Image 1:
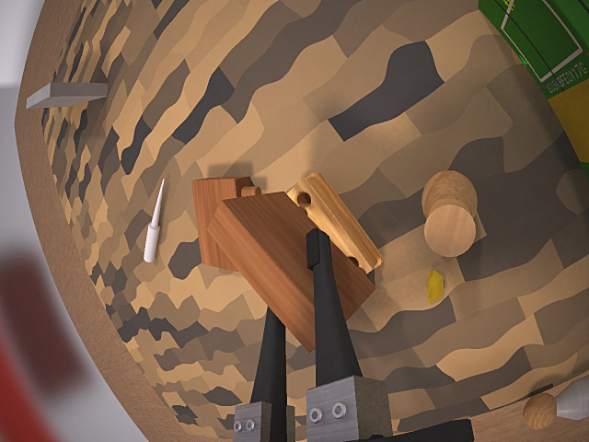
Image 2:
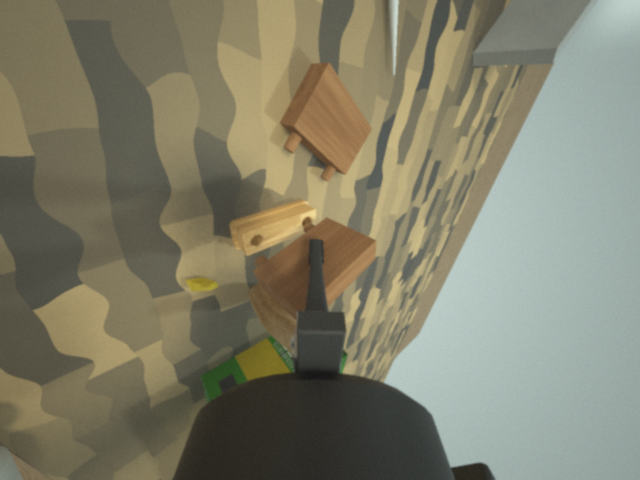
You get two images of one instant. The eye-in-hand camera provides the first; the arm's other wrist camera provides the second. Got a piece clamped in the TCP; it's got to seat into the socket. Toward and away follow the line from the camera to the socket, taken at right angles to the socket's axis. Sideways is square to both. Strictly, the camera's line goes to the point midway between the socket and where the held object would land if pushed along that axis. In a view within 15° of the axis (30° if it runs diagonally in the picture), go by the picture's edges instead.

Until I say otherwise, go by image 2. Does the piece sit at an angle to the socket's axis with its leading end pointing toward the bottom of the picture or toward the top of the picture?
Down
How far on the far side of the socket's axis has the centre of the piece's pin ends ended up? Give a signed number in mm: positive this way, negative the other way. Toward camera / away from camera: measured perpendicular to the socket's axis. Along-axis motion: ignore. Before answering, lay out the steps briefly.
Image 2: leading end at (284, 242), socket at (283, 231)
Image 1: leading end at (329, 243), socket at (326, 232)
Let g be the gap along the axis, d the offset away from image 2's camera, and s the offset downward in image 2
s ≈ 6.2 mm
In image 2 it looks 5.5 mm out along the axis: 0.69 g + 0.72 d - 0.02 s = 5.5
In image 1 it looks 1.7 mm out along the axis: 0.47 g - 0.66 d - 0.59 s = 1.7
Solving: g = 9.5 mm, d = -1.3 mm
=> -1.3
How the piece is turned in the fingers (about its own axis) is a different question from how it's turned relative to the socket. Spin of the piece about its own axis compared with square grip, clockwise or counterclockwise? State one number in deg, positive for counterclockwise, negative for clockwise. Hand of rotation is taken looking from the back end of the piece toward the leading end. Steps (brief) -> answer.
Across its leading end, its midline runs from (254, 264) to (310, 224)
Square in the fingers, that would run from (253, 258) to (310, 229)
So it's rolled about 11° counterclockwise
=> 11
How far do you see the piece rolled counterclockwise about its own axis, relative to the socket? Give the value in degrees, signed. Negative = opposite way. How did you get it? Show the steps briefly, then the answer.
Across its leading end, its midline runs from (254, 264) to (310, 224)
Matched to the socket, that would run from (253, 258) to (310, 229)
So it's rolled about 11° counterclockwise
=> 11
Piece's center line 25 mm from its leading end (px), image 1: (304, 256)
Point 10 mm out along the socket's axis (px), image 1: (319, 237)
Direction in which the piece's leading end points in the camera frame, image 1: [0.55, -0.16, 0.82]
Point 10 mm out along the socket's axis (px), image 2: (291, 237)
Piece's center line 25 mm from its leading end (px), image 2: (309, 258)
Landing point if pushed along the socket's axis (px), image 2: (277, 236)
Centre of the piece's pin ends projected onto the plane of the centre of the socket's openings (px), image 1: (336, 238)
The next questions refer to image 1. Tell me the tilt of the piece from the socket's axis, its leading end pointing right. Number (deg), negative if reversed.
4
